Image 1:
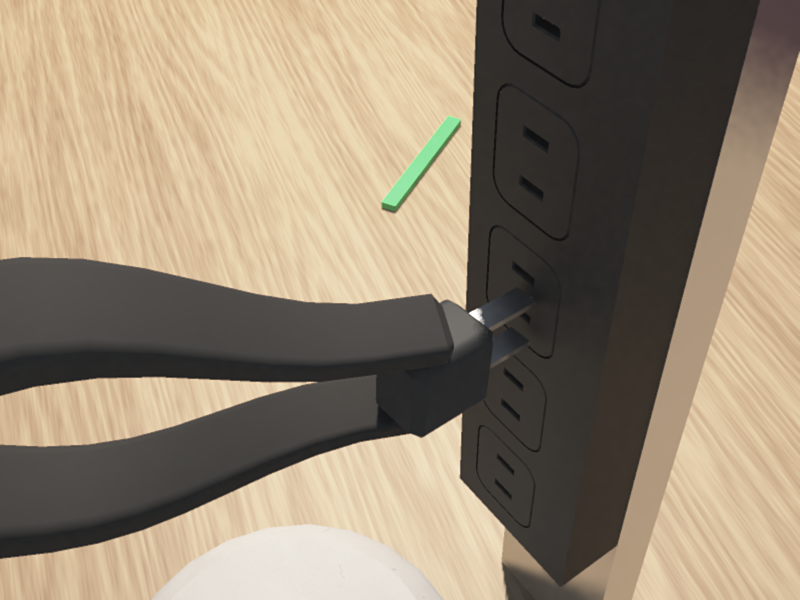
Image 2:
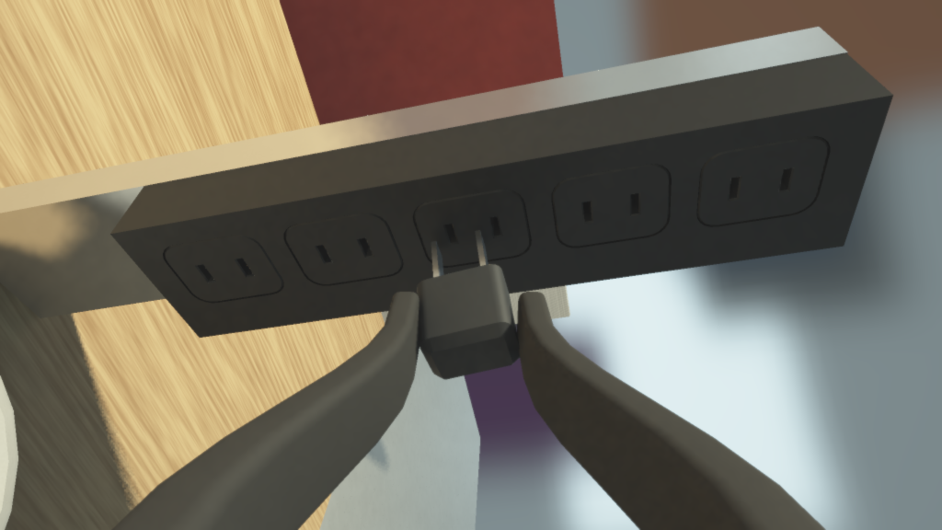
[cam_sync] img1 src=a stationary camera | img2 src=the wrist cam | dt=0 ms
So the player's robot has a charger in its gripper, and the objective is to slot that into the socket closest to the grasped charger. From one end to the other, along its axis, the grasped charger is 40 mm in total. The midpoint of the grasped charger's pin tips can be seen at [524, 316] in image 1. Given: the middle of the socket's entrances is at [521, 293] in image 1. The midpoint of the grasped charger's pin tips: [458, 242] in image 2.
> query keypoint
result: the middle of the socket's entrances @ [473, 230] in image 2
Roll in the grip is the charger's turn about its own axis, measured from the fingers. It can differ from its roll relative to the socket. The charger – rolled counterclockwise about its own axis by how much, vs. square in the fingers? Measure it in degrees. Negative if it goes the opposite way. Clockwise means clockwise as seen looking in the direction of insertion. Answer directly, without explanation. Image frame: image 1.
14
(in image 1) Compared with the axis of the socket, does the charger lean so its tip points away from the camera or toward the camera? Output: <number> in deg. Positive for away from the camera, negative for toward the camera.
6
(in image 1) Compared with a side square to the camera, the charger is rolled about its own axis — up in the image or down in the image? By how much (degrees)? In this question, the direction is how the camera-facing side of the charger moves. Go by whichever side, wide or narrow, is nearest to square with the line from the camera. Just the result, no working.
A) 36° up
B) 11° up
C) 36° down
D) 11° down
A
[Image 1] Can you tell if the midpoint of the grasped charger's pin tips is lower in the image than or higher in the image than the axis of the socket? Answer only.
Lower
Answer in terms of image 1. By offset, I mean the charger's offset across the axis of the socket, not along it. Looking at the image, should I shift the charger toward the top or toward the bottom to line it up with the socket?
Shift it toward the top of the image.
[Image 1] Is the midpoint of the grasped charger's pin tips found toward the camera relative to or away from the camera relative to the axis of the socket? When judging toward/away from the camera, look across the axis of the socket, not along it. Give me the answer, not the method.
Away
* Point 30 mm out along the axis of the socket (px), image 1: [418, 351]
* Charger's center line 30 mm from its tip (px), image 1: [427, 371]
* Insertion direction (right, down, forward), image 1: [0.81, -0.44, 0.39]
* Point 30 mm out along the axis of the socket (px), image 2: [473, 311]
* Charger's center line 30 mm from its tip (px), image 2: [468, 326]
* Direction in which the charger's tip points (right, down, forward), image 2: [-0.10, -0.72, 0.69]
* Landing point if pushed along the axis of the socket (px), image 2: [458, 240]
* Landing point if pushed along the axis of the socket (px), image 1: [527, 314]
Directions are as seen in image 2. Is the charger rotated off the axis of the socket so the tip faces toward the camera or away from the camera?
Toward
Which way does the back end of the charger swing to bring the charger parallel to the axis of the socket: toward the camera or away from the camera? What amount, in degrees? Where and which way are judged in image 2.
Toward, 2°
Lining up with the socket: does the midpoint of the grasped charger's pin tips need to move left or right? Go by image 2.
Right
